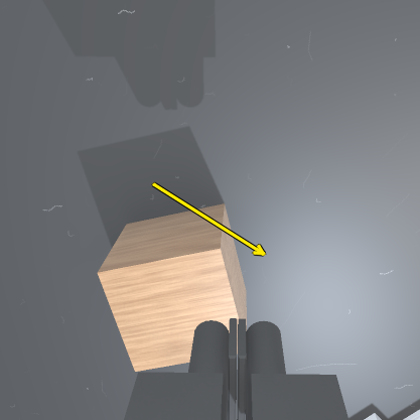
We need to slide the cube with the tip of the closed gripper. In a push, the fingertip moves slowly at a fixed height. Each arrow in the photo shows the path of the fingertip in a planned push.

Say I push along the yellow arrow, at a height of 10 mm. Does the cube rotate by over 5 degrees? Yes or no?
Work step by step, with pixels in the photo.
The push goes from [154, 184] to [263, 253].
In the photo, it goes mostly right.
The center of mass is at [182, 283]. Projected to the push's height, it's at [185, 268].
The push's line passes above the center of mass.
Pushing right, above the center of mass, turns it clockwise.
Answer: Yes
